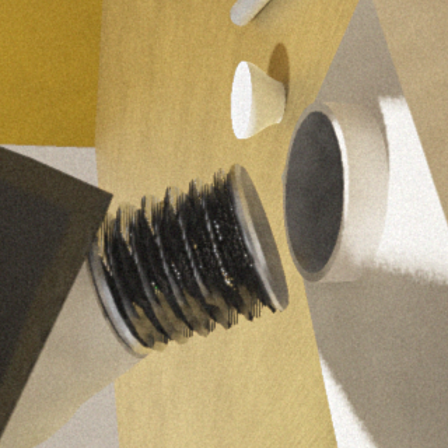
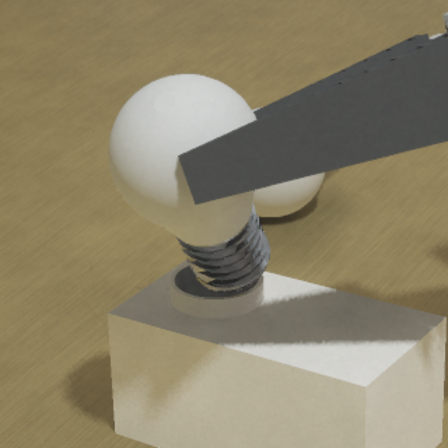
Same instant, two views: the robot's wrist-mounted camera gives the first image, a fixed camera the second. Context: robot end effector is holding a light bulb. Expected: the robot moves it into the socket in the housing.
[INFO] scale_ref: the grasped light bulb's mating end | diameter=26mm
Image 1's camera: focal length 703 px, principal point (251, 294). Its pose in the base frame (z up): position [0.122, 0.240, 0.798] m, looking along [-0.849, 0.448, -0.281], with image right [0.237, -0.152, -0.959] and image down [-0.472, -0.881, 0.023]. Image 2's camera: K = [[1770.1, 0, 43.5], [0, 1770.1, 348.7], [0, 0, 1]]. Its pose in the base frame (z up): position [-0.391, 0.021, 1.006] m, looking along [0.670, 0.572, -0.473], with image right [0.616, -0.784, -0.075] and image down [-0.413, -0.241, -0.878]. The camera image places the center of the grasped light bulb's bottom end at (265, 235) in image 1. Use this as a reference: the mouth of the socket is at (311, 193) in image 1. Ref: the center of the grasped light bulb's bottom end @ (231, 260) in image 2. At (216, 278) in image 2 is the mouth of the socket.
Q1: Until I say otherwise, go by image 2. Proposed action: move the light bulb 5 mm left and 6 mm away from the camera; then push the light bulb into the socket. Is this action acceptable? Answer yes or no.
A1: No. Swing the light bulb's rear end 13.4 degrees right and 27.3 degrees away from the camera, pivoting on its leading end. Then make that move, and push it straight in.
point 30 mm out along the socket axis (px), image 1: (132, 190)
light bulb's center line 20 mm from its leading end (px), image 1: (153, 273)
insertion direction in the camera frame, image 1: [0.96, -0.02, 0.28]
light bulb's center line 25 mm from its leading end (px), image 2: (211, 213)
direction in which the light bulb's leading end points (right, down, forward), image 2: [0.33, 0.54, 0.78]
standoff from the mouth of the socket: 9 mm
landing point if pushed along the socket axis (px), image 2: (232, 285)
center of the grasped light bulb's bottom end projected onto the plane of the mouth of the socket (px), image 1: (316, 235)
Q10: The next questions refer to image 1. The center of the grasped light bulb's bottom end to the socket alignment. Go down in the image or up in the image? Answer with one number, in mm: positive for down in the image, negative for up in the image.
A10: -7
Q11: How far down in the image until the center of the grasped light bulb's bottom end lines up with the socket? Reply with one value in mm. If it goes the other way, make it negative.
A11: -7
